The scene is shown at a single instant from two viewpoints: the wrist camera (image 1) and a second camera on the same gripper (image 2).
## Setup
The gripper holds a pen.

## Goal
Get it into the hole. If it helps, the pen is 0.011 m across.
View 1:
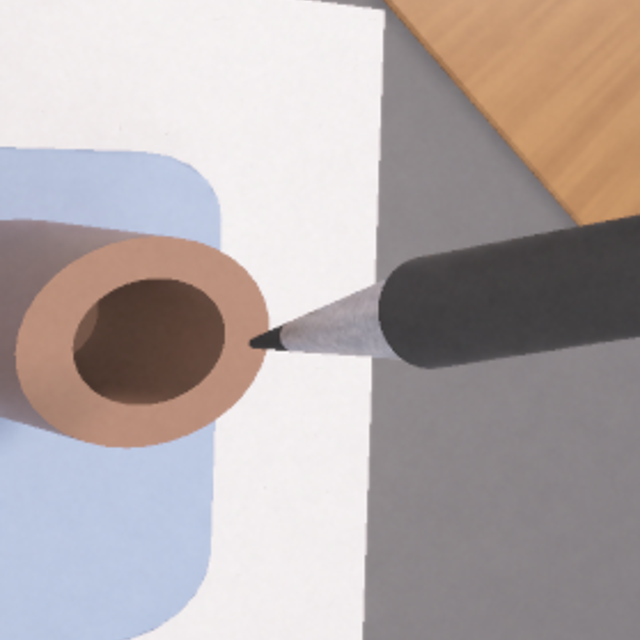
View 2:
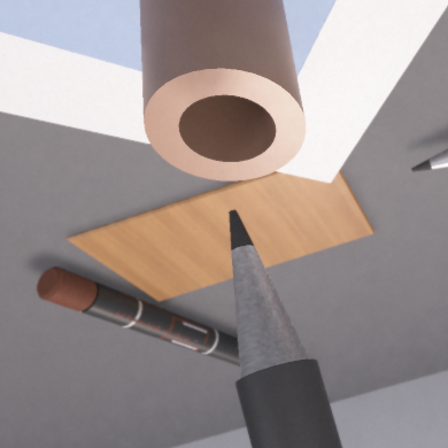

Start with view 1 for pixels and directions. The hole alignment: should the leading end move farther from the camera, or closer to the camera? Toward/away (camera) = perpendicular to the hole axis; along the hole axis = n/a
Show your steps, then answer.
View 1: leading end at [254, 343], hole at [152, 341]
View 2: leading end at [232, 211], hole at [228, 130]
Let g be the gap along the axis, d the offset away from view 1's camera, and s the offset downward in view 1
s ≈ -1.8 mm
In view 1 it looks 7.9 mm out along the axis: 0.41 g + 0.91 d + 0.01 s = 7.9
In view 2 it looks 11.0 mm out along the axis: 0.71 g + 0.54 d - 0.45 s = 11.0
Solving: g = 11.8 mm, d = 3.4 mm
Final answer: Closer

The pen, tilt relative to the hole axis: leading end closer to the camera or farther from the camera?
Closer

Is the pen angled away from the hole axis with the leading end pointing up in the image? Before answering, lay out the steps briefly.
Leading end at [254, 343]
30 mm back along its center line: [477, 304]
If it were straight, that would be at [432, 377]
The difference has a component of 83.1 px up in the image
At about 11.06 px/mm, that's 83.1 / 11.06 = 7.5 mm
Its rear end leans asin(7.5 / 30) = 14° that way, so its leading end points down in the image
Final answer: No
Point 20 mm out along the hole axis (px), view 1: [256, 363]
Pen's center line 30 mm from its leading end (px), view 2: [288, 414]
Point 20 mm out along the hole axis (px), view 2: [241, 243]
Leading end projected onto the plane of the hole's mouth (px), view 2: [225, 148]
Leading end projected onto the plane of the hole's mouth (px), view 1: [194, 331]

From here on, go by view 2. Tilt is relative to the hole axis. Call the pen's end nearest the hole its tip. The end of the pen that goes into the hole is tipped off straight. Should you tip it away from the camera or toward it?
away

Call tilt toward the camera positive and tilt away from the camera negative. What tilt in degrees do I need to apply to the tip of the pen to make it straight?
-13°
